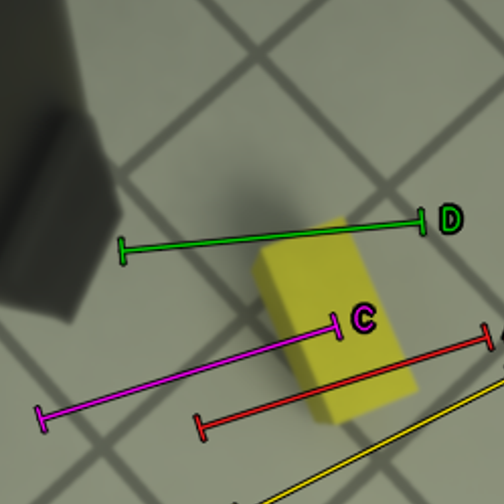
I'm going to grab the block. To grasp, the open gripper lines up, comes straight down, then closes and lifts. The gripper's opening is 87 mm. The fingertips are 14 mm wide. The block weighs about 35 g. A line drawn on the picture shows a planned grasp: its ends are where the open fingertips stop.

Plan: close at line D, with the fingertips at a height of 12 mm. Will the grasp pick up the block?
No.
